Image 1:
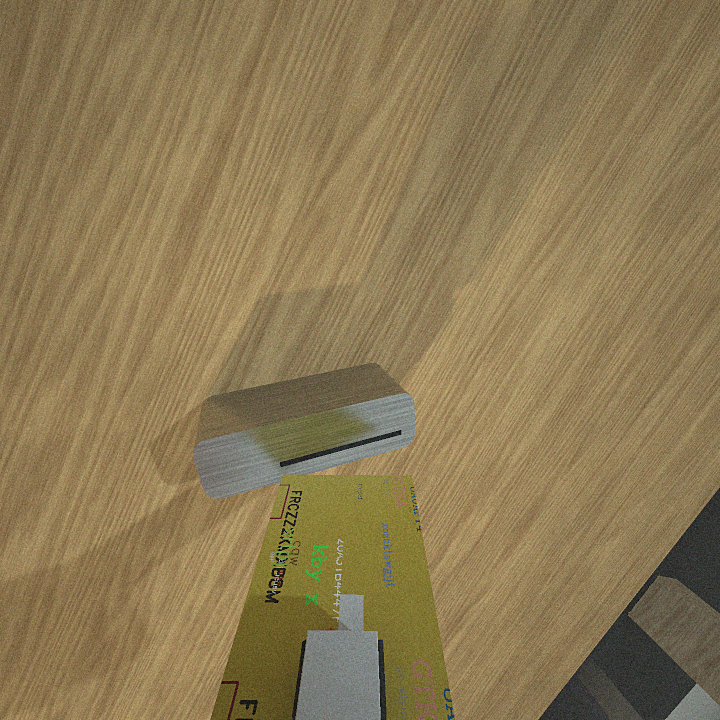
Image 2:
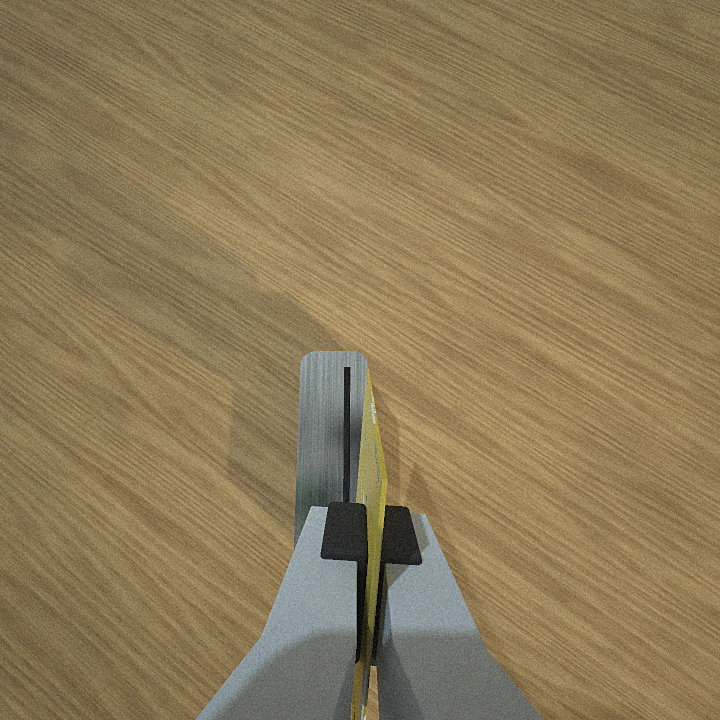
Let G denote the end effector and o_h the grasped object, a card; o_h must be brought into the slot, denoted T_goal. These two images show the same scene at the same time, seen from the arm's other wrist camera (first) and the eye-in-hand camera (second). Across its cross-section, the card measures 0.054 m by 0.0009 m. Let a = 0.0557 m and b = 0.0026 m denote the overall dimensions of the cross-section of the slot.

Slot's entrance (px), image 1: [343, 447]
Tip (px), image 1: [347, 475]
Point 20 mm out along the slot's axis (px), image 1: [357, 476]
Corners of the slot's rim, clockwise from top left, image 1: [279, 462], [401, 429], [401, 434], [280, 467]
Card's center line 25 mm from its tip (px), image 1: [344, 525]
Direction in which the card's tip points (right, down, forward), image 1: [0.01, -0.41, 0.91]
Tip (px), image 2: [362, 440]
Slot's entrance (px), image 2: [346, 434]
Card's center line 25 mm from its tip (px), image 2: [362, 469]
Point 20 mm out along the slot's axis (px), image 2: [343, 434]
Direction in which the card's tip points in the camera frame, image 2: [0.00, -0.13, 0.99]
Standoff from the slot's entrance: 10 mm
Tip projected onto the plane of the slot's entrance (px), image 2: [362, 439]
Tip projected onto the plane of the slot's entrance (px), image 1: [340, 460]

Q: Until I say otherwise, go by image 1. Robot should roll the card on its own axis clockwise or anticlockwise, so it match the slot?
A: anticlockwise

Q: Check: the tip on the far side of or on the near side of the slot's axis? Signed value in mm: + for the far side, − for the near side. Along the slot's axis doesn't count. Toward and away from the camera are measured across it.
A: +6

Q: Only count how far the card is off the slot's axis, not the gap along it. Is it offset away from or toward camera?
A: Away

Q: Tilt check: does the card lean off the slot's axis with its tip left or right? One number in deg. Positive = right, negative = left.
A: +18.9

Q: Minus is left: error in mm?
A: -4 mm

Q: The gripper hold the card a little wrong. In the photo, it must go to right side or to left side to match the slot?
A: Right side

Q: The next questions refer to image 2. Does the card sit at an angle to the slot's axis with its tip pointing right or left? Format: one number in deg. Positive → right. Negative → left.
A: -1.7

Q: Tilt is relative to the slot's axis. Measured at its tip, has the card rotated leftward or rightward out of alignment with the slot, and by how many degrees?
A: Leftward, 1.7°
